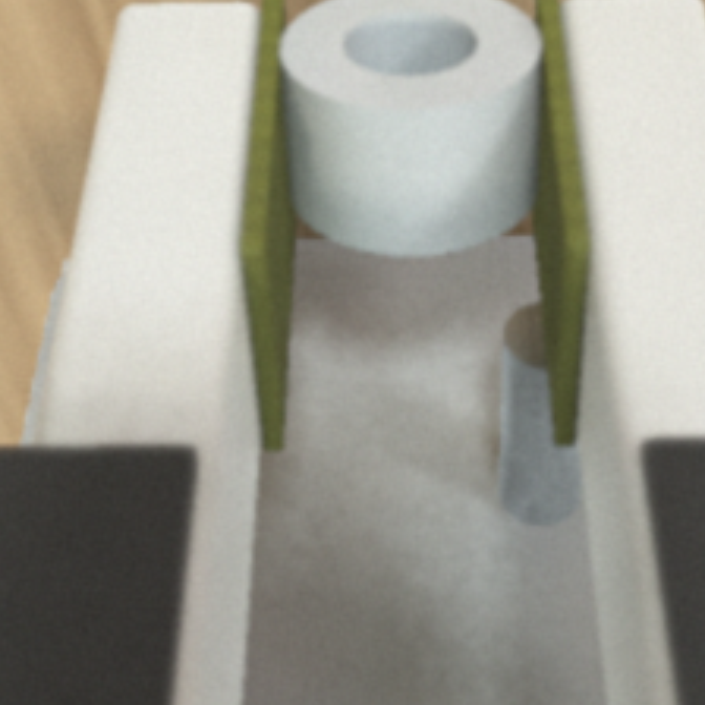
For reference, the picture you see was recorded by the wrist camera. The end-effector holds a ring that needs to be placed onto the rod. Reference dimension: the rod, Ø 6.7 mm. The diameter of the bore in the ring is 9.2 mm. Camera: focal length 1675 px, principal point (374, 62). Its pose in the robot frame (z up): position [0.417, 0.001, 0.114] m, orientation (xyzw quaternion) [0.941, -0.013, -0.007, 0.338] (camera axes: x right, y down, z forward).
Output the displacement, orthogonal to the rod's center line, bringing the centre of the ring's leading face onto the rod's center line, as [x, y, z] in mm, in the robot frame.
[9.8, 0.0, 3.2]
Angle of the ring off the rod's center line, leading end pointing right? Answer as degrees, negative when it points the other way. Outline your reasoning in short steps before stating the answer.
Leading end at (413, 185)
10 mm back along its center line: (410, 64)
If it were straight, that would be at (411, 78)
The difference has a component of 2.1 px left
At about 14.63 px/mm, that's 2.1 / 14.63 = 0.1 mm
Its rear end leans asin(0.1 / 10) = 1° that way, so its leading end points right
Answer: 1
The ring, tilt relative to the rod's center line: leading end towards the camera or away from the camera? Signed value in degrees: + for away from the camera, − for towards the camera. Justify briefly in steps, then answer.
If it were straight, the ring would be seen about 46° from end-on
It's seen about 56° from end-on
Its rear end leans 56 - 46 = 10° away from the camera, so its leading end points towards the camera
Answer: -10
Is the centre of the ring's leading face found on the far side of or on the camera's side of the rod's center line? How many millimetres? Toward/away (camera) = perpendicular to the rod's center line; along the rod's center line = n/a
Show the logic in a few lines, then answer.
Leading end at (413, 185), rod at (548, 335)
Gap along the axis ≈ 12.6 mm
Pushed straight on, it lands at (416, 305)
Its miss has a component of 26.4 px away from the camera
Scale that way ≈ 9.97 px/mm
Offset = 26.4 / 9.97 = 2.6 mm
Answer: 2.6 mm to the far side
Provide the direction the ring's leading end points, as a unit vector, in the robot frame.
[0.00, -0.98, 0.17]
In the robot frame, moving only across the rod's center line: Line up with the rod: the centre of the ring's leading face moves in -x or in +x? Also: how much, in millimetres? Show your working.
Move right ≈ 10.0 mm, along [1.00, 0.00, 0.06]
Move away from the camera ≈ -2.6 mm, along [0.06, 0.00, -1.00]
x: 10.0 × 1.0 + -2.6 × 0.06 = 9.8 mm
Answer: 9.8 mm +x
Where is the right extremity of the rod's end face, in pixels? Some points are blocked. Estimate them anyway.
(593, 336)
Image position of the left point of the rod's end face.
(503, 333)
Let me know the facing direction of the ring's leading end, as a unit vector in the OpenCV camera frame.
[0.03, 0.87, 0.49]
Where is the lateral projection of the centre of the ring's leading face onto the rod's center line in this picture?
(554, 214)
